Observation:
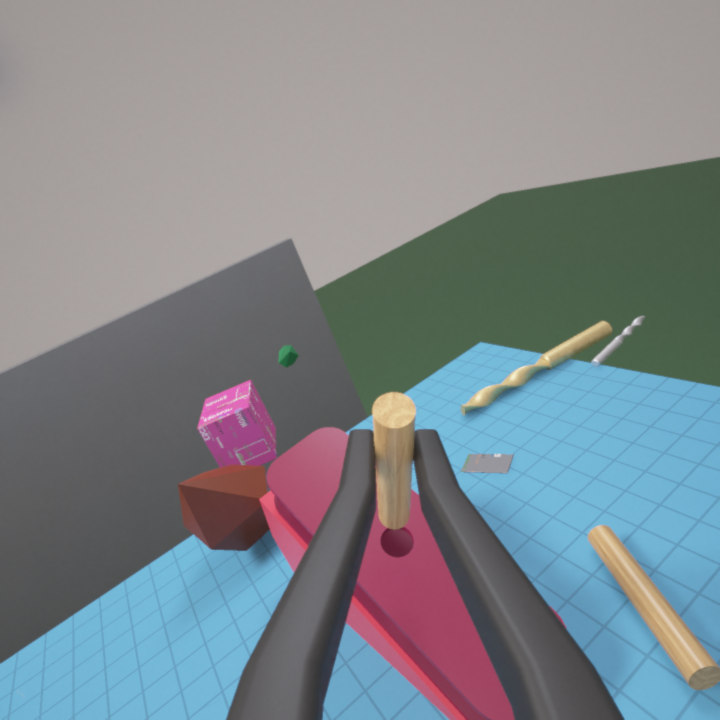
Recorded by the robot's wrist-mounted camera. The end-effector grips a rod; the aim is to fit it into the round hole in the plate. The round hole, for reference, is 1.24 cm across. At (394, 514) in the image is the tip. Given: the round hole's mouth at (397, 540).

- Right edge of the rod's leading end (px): (409, 514)
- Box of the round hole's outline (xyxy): [380, 525, 413, 557]
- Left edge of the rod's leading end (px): (378, 513)
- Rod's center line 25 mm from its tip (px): (394, 479)
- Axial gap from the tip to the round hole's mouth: 0.0222 m
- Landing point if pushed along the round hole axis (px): (393, 544)

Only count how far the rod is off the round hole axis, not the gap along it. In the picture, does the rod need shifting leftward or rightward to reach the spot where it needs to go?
It needs shifting rightward.

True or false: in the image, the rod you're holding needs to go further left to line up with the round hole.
False

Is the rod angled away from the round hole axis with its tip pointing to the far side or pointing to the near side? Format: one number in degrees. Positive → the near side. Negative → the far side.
-5

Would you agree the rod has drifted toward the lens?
Yes

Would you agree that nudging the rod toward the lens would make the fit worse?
Yes
